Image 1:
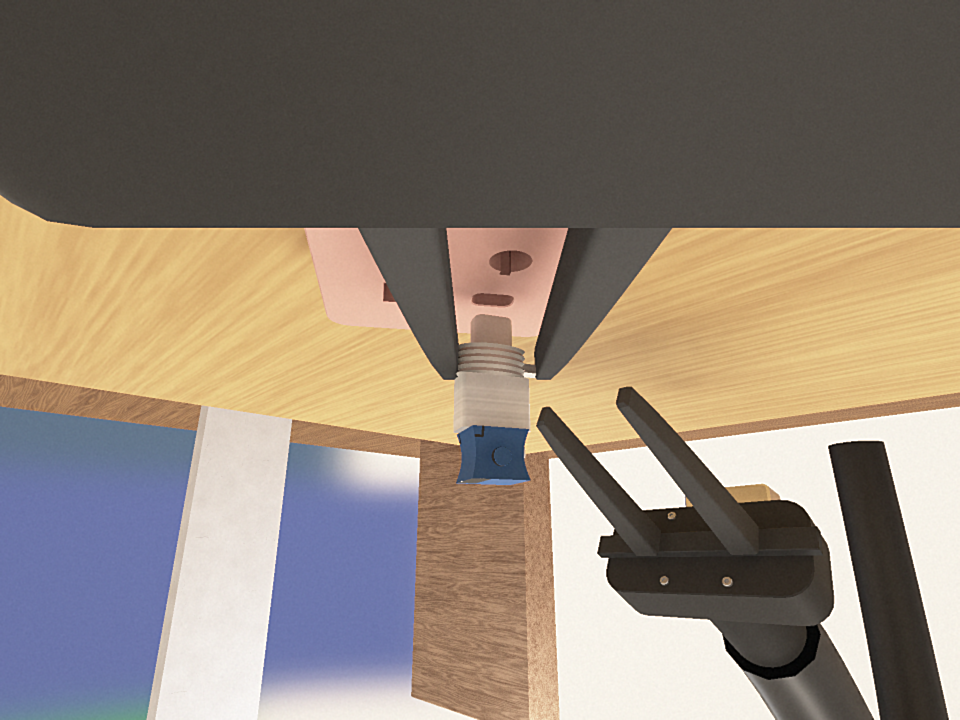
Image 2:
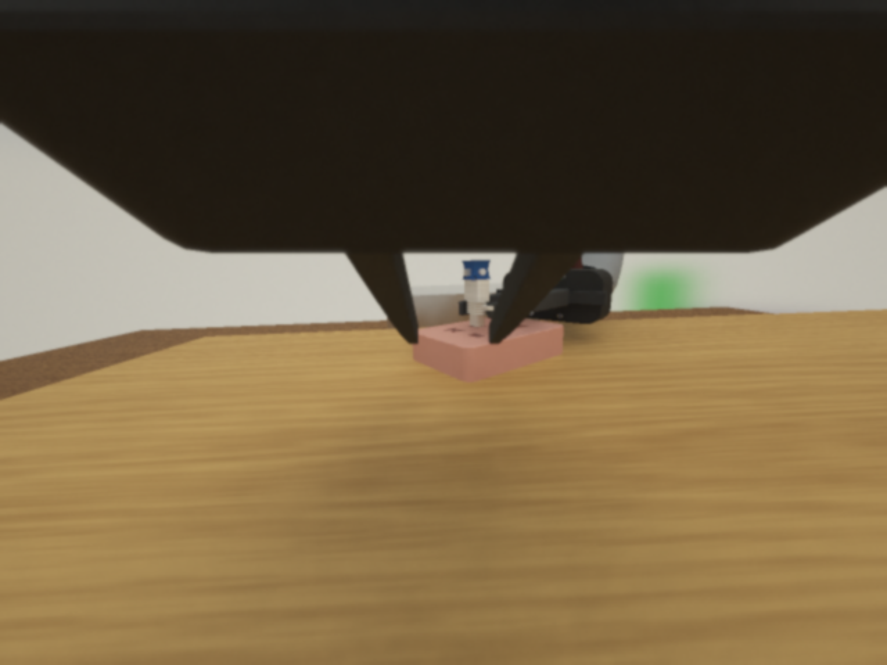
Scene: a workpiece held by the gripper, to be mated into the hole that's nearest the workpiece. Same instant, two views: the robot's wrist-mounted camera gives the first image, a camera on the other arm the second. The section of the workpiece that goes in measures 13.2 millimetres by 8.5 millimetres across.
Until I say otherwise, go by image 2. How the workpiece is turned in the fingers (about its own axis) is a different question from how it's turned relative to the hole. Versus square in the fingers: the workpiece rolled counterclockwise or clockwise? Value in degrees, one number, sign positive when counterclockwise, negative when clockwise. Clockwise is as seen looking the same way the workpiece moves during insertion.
-20

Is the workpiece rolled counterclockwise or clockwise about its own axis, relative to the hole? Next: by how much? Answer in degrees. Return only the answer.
10° clockwise

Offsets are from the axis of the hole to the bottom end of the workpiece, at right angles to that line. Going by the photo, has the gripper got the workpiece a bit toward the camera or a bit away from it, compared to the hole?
A bit away from the camera, 1.6 mm.

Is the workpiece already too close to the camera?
No
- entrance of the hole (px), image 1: [492, 300]
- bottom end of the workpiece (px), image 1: [491, 320]
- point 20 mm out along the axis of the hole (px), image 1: [492, 355]
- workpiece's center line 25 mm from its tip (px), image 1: [491, 392]
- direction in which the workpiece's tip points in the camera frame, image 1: [0.00, -0.95, 0.32]
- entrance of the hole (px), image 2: [476, 335]
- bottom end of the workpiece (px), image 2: [476, 325]
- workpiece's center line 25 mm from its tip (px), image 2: [476, 295]
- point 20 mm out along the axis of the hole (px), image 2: [476, 311]
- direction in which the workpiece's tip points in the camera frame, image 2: [0.04, 0.98, 0.21]
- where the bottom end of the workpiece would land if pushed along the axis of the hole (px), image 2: [477, 334]
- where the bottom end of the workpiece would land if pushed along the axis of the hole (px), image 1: [490, 298]
